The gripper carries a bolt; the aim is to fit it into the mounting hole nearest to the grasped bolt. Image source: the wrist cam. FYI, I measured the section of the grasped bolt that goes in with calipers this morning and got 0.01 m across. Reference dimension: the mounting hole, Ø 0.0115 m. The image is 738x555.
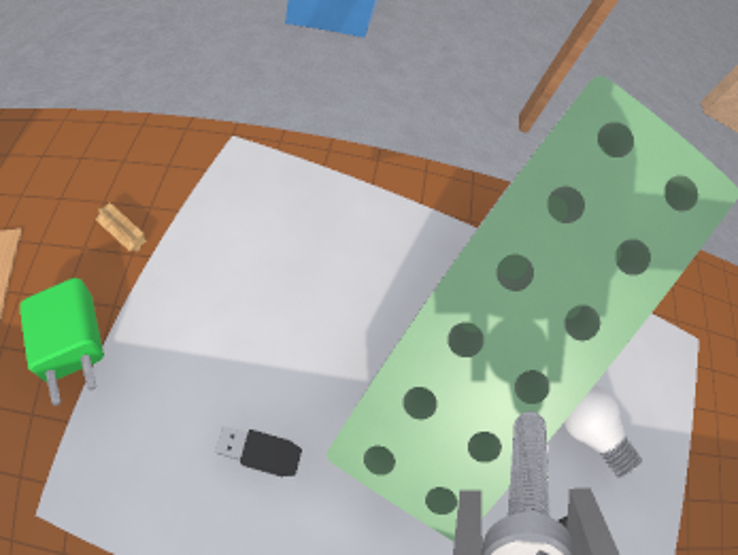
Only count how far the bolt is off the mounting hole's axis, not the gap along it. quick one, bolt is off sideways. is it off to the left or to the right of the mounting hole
to the left
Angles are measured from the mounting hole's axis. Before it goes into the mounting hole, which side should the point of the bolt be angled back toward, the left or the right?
It should be angled back toward the left.
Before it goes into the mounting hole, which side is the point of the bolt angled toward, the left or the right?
It's angled toward the right.
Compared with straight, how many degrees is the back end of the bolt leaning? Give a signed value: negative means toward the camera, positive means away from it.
+4°
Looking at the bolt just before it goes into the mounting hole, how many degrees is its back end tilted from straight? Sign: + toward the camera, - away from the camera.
-4°
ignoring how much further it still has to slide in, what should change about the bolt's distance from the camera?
make it closer
